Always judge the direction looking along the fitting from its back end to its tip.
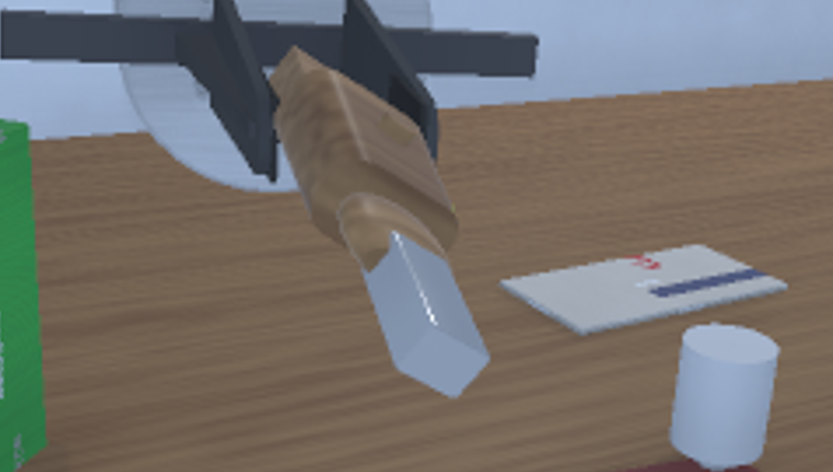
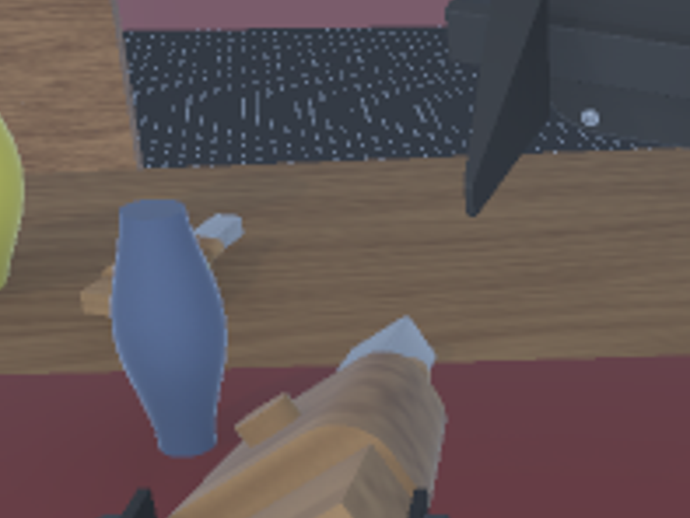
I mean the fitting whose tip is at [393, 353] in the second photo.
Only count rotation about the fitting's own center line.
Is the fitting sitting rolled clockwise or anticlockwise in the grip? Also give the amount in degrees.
32 degrees anticlockwise
